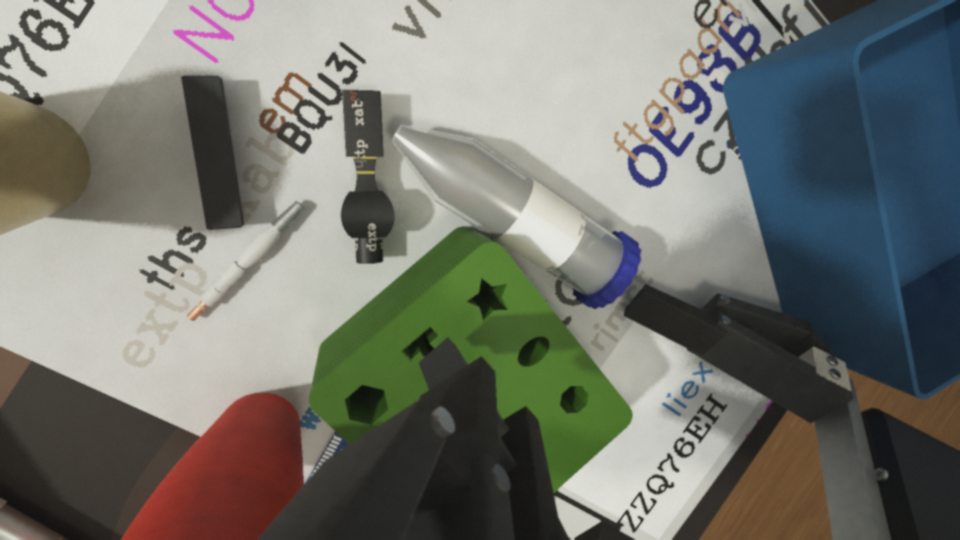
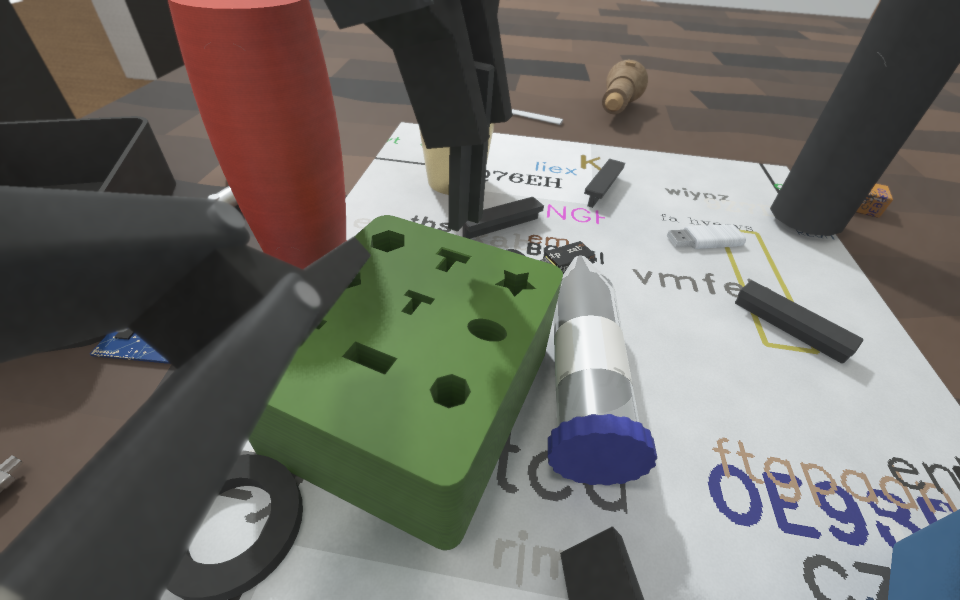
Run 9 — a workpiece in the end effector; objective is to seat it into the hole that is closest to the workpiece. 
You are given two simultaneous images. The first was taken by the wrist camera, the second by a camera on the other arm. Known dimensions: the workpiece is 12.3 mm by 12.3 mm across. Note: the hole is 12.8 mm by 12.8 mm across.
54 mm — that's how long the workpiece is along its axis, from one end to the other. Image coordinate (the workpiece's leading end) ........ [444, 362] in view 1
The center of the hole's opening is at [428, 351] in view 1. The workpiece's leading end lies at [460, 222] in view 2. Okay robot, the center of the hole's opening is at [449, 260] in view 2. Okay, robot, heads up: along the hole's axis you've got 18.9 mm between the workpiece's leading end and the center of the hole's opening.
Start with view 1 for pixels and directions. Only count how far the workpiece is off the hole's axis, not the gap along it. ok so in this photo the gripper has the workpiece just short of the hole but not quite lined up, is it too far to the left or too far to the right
too far to the right
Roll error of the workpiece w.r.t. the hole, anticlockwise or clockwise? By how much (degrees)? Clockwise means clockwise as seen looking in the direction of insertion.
0°
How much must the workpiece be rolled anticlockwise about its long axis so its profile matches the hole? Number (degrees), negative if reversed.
0
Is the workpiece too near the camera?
Yes
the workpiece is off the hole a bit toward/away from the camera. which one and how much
toward, 2.2 mm
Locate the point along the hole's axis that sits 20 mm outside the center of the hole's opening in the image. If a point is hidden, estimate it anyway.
[437, 374]
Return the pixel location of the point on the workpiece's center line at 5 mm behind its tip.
[448, 368]
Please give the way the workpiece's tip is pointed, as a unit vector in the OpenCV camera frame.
[-0.27, -0.20, 0.94]
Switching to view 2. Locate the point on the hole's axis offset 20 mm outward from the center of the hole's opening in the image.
[449, 218]
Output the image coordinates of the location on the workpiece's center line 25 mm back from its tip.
[463, 160]
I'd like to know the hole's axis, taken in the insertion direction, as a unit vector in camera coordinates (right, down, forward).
[-0.05, 0.73, 0.69]
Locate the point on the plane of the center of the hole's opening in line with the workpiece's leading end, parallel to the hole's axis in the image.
[459, 262]
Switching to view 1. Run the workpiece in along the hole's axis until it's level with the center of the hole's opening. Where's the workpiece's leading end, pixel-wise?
[435, 341]
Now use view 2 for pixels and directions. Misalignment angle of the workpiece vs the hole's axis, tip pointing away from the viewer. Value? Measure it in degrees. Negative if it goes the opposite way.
1
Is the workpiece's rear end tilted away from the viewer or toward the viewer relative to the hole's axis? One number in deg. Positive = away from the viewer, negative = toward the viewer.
-1
